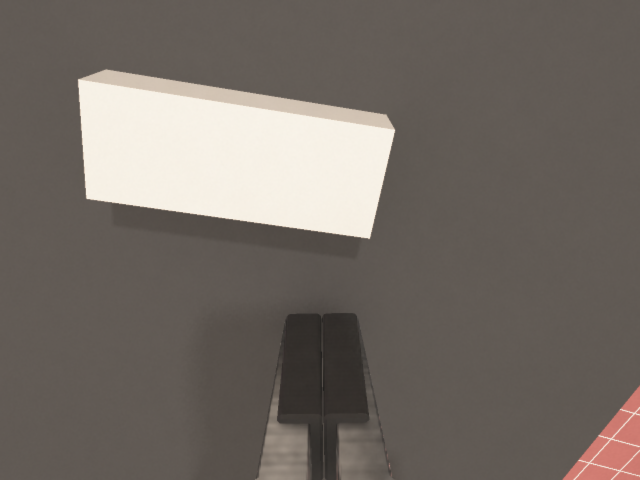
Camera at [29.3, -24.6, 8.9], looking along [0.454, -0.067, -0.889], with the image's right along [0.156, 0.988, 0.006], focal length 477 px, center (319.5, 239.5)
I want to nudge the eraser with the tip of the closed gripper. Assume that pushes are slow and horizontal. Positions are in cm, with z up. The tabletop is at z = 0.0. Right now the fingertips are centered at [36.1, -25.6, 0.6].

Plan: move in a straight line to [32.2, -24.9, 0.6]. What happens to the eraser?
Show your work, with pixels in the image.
The push goes from [322, 342] to [329, 172].
In the image, it goes mostly up.
The center of mass is at [240, 155].
The push's line passes right of the center of mass.
Pushing up, right of the center of mass, turns it counterclockwise.
Answer: It slides, and turns counterclockwise by about 30° (seen from above).

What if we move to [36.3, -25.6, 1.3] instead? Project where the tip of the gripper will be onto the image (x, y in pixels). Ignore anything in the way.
[323, 372]

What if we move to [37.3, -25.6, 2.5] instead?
[333, 454]
